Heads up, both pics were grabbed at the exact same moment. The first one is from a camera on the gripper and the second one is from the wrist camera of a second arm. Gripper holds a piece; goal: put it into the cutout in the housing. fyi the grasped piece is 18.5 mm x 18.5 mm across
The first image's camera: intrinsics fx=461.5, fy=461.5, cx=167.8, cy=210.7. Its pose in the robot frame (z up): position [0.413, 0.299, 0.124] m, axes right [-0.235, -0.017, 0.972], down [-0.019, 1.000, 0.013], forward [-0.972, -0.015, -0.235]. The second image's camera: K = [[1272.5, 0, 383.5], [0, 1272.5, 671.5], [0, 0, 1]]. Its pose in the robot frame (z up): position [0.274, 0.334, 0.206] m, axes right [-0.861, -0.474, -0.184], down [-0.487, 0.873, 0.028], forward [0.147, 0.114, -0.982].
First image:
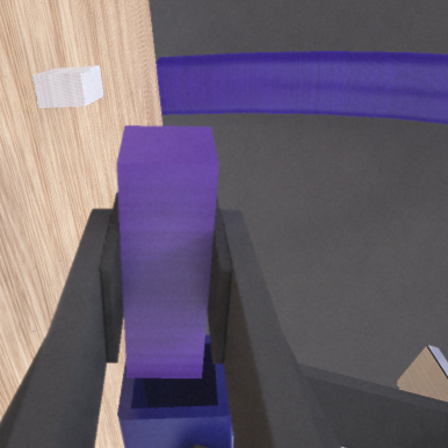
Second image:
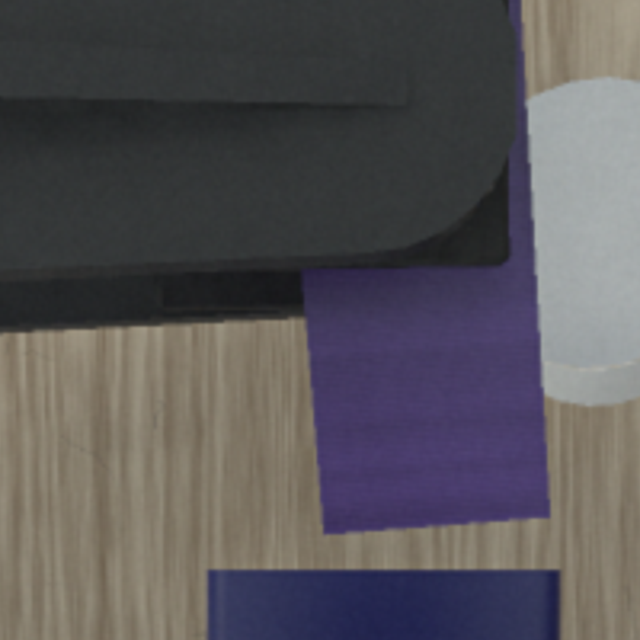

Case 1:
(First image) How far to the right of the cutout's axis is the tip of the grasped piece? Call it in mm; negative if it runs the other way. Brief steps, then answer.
Leading end at (164, 348), cutout at (175, 373)
Gap along the axis ≈ 4.7 mm
Pushed straight in, it lands at (166, 362)
Its miss has a component of 7.4 px to the left
Scale that way ≈ 3.79 px/mm
Offset = 7.4 / 3.79 = 2.0 mm
So: -2.0
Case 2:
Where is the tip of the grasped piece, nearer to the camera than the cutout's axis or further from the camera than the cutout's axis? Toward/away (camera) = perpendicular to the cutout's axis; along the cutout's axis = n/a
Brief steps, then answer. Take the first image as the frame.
The first image: leading end at (164, 348), cutout at (175, 373)
The second image: leading end at (429, 523), cutout at (384, 576)
Let g be the gap along the axis, d the offset away from the first image's camera, and s the offset to the right in the first image
s ≈ -2.0 mm
In the first image it looks 6.3 mm out along the axis: 0.69 g + 0.72 d + 0.01 s = 6.3
In the second image it looks 4.6 mm out along the axis: 1.0 g + 0.04 s = 4.6
Solving: g = 4.7 mm, d = 4.3 mm
So: further
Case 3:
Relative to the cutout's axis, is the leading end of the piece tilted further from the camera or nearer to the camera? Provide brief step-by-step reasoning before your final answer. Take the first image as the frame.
If it were straight, the piece would be seen about 46° from end-on
It's seen about 42° from end-on
Its back end leans 46 - 42 = 4° nearer to the camera, so its leading end points further from the camera
So: further
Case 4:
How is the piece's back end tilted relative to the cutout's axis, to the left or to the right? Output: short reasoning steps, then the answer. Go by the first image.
Leading end at (164, 348)
50 mm back along its center line: (167, 181)
If it were straight, that would be at (142, 173)
The difference has a component of 23.5 px to the right
At about 4.76 px/mm, that's 23.5 / 4.76 = 4.9 mm
Its back end leans asin(4.9 / 50) = 6° that way, so its leading end points to the left
So: right
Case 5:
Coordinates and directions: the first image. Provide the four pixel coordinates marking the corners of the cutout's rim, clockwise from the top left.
(138, 346), (213, 342), (218, 405), (130, 408)
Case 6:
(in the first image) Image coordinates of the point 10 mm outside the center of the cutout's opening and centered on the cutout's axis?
(171, 344)
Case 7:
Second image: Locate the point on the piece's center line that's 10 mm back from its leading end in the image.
(421, 407)
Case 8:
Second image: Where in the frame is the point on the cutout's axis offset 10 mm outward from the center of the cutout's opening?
(384, 459)
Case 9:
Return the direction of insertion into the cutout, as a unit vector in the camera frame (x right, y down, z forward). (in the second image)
[0.00, 1.00, 0.04]
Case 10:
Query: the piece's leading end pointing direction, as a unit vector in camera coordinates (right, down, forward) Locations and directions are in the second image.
[0.08, 0.99, 0.14]
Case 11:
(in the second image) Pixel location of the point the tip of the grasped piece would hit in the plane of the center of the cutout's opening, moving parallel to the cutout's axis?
(429, 577)
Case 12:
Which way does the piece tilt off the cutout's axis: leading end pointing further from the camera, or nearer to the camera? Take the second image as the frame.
further
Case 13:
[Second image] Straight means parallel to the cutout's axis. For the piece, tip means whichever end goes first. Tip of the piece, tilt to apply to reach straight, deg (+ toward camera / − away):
6°
